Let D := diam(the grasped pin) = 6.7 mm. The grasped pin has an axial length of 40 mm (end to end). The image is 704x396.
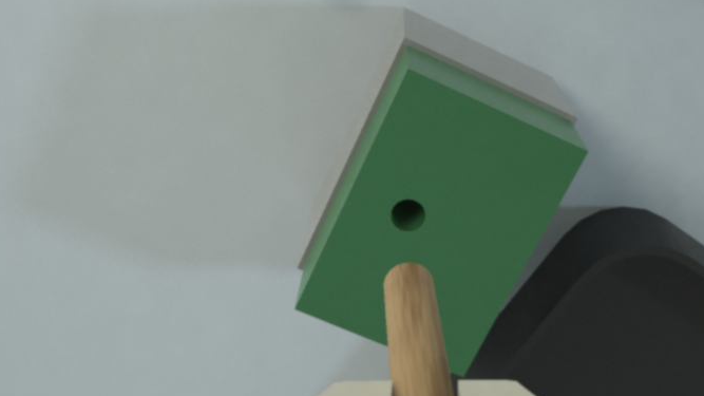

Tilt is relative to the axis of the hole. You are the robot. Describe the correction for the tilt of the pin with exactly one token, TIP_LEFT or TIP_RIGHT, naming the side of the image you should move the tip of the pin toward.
TIP_RIGHT
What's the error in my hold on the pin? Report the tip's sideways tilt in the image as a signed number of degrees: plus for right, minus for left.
-3°
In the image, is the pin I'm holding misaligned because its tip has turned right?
No
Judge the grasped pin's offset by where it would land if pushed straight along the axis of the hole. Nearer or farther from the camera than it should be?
nearer
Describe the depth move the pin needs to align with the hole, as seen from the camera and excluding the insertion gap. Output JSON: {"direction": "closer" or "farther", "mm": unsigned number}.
{"direction": "farther", "mm": 19}
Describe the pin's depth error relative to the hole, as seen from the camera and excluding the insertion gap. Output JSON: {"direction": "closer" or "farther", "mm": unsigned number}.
{"direction": "closer", "mm": 19}
